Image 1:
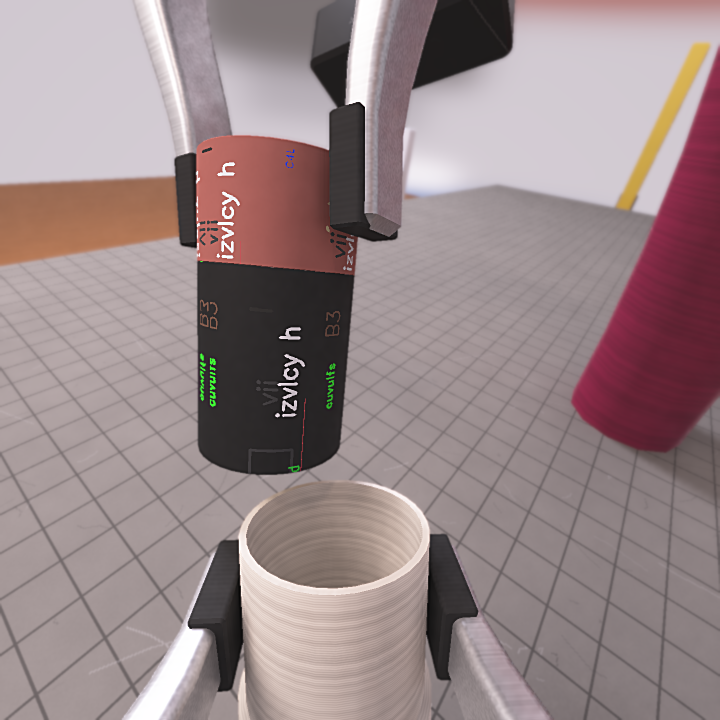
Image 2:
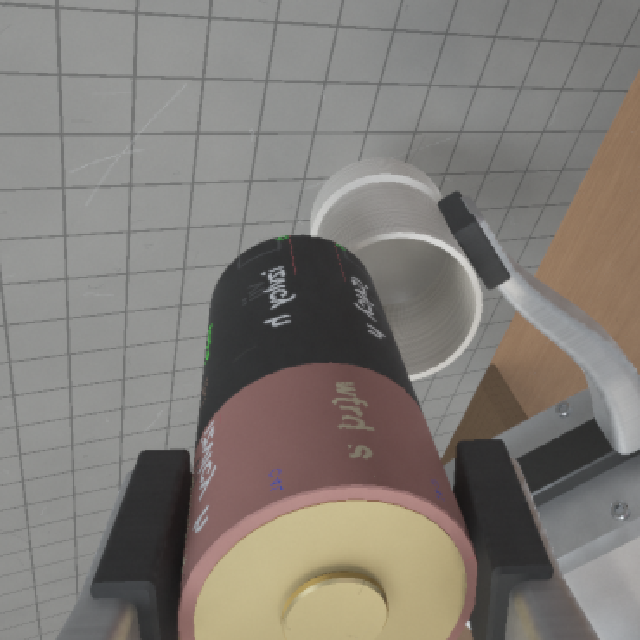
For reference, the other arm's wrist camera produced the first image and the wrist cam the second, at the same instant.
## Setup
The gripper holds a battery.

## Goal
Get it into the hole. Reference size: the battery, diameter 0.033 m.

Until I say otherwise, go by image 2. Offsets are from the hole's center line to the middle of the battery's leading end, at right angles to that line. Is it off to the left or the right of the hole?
left
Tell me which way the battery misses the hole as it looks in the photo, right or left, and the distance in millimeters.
Left, 21.6 millimeters
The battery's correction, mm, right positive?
21.6 mm
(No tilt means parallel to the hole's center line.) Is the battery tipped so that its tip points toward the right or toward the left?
Its tip points toward the left.
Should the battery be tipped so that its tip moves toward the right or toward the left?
Its tip should move toward the right.
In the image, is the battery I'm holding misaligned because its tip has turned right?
No
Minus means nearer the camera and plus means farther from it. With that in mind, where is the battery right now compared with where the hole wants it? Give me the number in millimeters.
-8.6 mm
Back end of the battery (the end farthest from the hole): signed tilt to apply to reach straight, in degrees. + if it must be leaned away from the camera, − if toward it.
-2°
